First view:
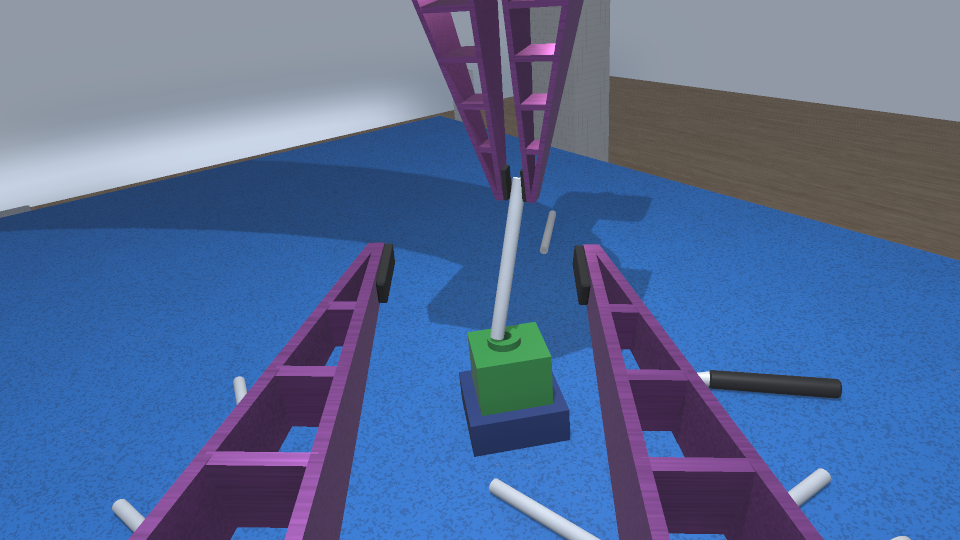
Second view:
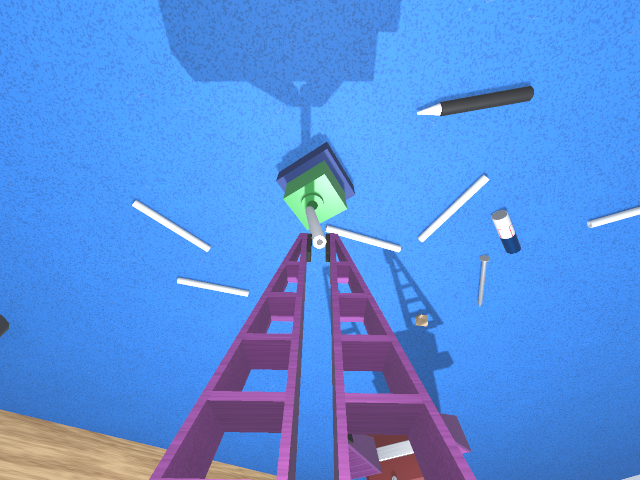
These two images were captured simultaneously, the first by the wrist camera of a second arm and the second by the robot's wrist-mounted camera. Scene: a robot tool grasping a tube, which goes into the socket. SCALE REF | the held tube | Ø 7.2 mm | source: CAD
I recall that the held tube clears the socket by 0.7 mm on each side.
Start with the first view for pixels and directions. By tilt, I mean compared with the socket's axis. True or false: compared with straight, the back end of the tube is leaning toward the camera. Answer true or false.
false
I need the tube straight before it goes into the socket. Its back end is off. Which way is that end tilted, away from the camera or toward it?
Away from the camera.
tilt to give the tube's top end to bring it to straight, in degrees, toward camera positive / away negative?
+14°
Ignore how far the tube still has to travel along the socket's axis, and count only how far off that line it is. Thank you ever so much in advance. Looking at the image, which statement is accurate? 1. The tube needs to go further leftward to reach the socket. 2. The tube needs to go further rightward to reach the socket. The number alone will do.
2
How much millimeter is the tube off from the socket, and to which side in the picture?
4 mm to the left
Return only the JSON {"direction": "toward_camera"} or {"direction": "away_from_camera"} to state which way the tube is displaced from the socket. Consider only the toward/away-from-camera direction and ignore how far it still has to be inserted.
{"direction": "toward_camera"}
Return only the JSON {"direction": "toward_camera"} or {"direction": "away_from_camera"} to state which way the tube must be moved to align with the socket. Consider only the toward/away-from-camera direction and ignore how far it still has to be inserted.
{"direction": "away_from_camera"}
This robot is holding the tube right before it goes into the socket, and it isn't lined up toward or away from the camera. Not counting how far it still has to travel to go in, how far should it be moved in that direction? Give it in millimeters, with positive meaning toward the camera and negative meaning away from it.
-3 mm
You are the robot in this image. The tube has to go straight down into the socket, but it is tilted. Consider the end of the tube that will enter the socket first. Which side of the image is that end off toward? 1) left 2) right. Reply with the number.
1
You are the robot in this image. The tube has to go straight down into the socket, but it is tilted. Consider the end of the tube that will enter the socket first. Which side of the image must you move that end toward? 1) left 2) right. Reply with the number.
2
